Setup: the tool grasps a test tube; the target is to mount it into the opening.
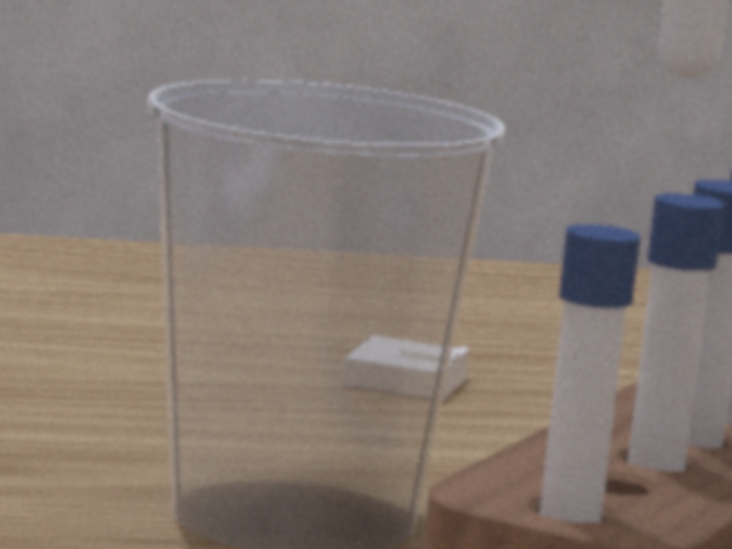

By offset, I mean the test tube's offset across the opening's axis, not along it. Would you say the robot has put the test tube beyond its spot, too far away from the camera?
No
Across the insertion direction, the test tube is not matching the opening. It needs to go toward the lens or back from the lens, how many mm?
Back from the lens, 6 mm.
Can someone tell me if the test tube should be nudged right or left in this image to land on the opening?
It should be nudged left.
